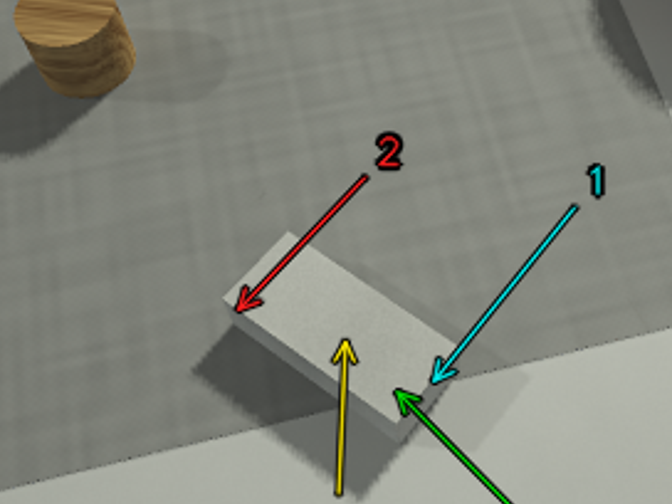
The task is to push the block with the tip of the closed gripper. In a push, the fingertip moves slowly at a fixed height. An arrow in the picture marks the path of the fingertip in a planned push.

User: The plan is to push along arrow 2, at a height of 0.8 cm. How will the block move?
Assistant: It slides, and turns counterclockwise by about 45° (seen from above).
